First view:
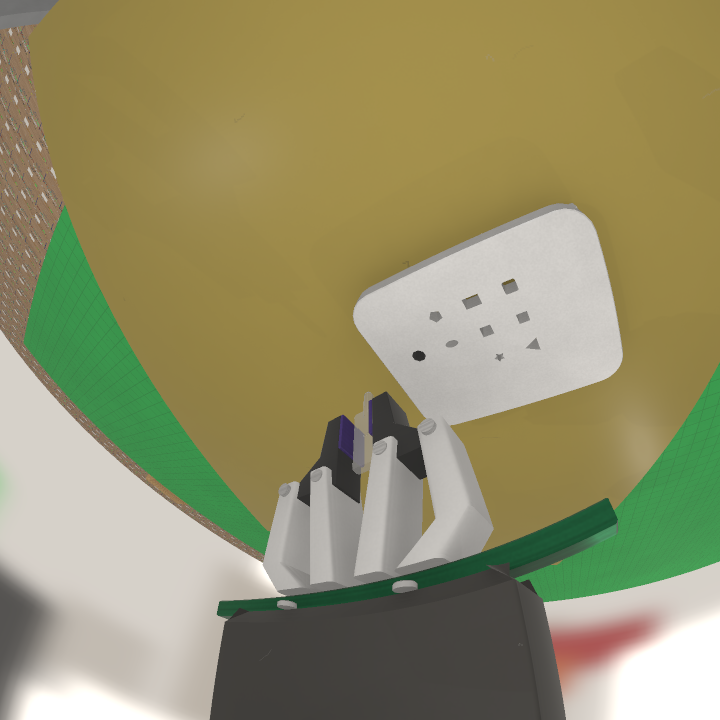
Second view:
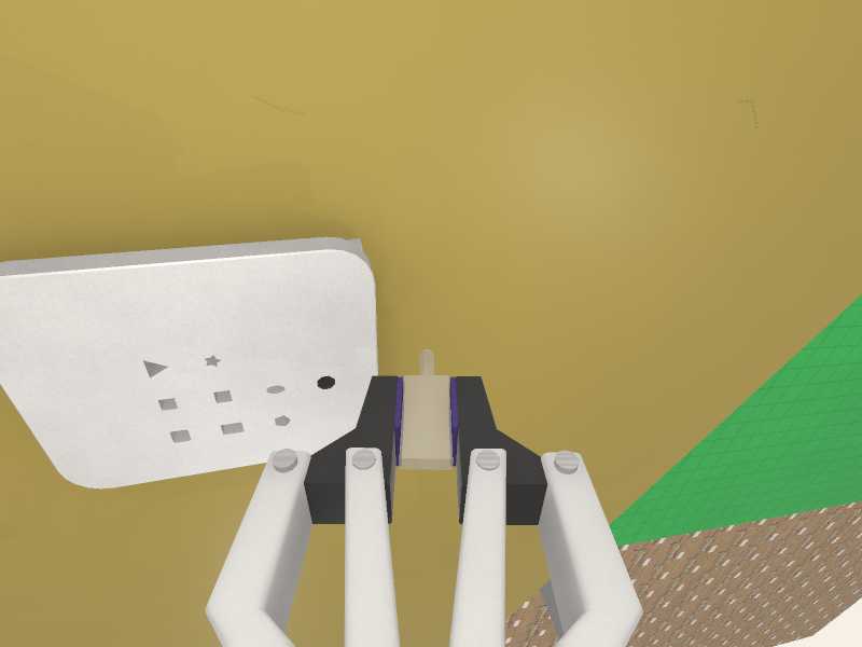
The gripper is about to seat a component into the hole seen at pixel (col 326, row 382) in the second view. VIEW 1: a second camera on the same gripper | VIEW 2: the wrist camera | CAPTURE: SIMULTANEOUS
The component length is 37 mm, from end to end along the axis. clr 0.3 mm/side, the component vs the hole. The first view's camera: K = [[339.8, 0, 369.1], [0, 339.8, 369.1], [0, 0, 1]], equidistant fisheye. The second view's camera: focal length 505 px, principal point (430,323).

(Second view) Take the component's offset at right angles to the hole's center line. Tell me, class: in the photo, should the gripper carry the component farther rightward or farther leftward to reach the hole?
It should carry it farther leftward.
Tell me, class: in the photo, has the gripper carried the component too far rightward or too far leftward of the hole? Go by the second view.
It has carried it too far rightward.
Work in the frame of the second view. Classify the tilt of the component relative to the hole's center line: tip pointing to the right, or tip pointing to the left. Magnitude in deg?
Right, 13.4°
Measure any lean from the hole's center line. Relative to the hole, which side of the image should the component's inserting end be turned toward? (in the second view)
Left
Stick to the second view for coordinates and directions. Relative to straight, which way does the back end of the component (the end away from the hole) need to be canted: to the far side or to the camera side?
Far side
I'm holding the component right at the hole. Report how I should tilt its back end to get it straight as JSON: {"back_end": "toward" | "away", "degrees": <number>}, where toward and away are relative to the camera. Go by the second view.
{"back_end": "away", "degrees": 3.5}
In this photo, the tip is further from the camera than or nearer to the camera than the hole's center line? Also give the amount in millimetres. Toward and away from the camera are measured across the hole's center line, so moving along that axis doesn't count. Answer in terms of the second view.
Nearer, 3.7 mm
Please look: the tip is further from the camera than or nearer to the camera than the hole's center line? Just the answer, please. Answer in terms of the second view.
Nearer
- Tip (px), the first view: (368,394)
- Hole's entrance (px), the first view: (418,355)
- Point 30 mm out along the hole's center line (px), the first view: (408,419)
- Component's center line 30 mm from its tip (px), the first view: (368,450)
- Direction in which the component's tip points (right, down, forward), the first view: [0.00, -0.59, 0.81]
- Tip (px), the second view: (426,353)
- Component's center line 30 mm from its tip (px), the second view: (426,439)
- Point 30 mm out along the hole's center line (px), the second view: (336,475)
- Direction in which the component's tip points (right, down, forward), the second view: [0.00, -0.59, 0.81]
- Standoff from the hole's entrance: 1.9 mm
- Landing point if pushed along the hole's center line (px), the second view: (425,348)
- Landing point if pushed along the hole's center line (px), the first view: (369,390)
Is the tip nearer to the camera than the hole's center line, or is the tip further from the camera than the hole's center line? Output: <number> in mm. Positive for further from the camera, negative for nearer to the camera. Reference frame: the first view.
+23.8
